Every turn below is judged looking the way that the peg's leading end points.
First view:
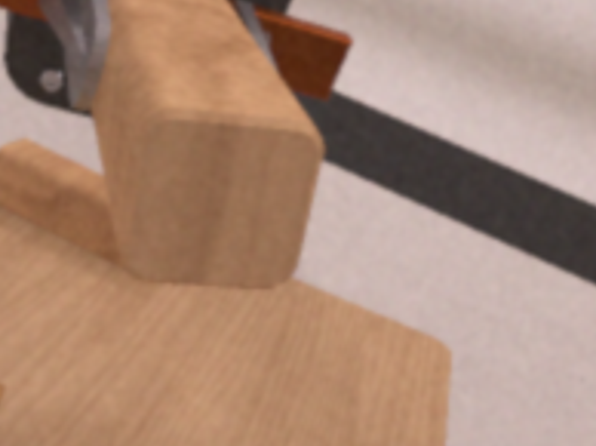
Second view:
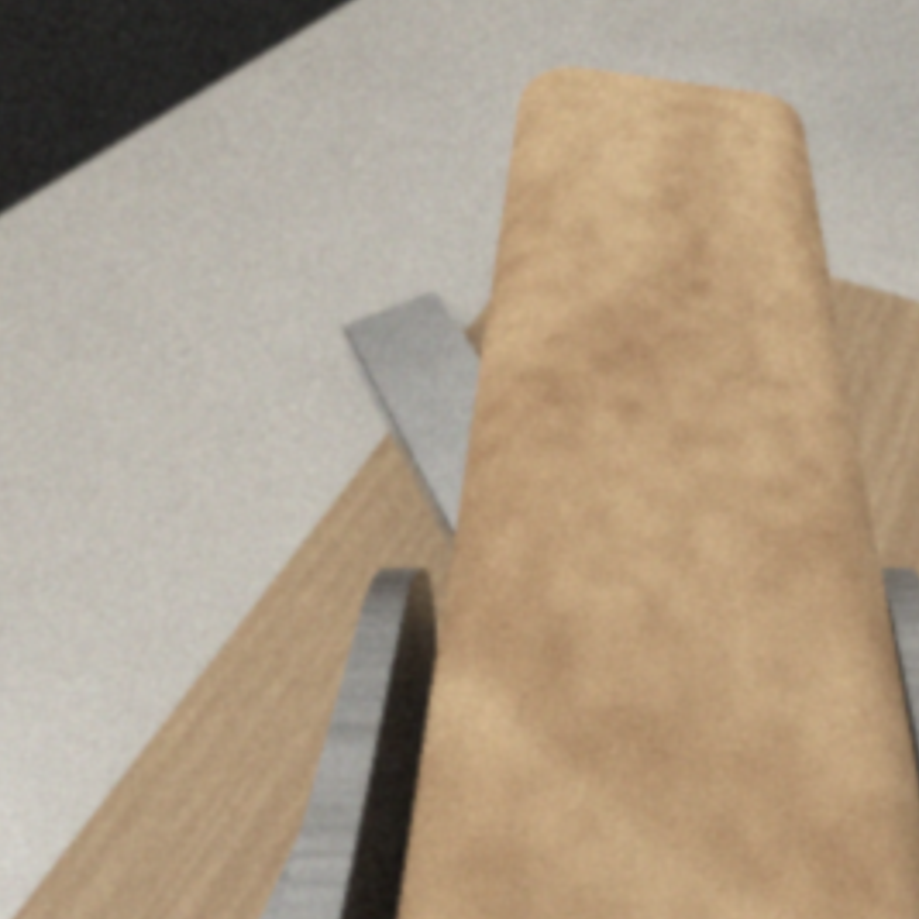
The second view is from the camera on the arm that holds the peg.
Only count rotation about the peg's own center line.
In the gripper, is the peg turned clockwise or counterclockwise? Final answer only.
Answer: Clockwise

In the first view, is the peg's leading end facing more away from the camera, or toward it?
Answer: Toward
